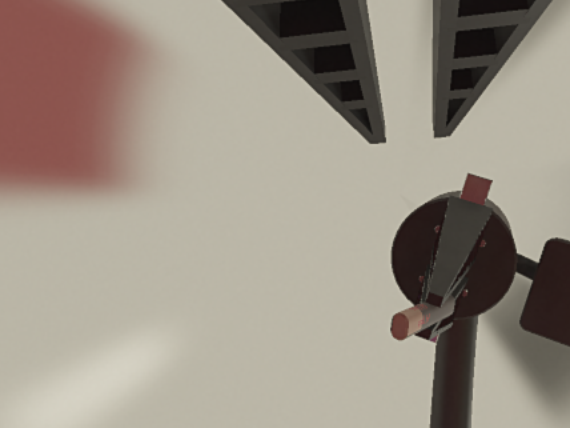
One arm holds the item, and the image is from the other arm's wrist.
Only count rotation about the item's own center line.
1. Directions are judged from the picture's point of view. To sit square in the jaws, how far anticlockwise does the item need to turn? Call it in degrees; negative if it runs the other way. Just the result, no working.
-11

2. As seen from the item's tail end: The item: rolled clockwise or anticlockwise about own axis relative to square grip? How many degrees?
Clockwise, 11°

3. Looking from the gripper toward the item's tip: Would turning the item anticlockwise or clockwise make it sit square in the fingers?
Anticlockwise

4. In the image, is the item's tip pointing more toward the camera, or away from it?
Toward
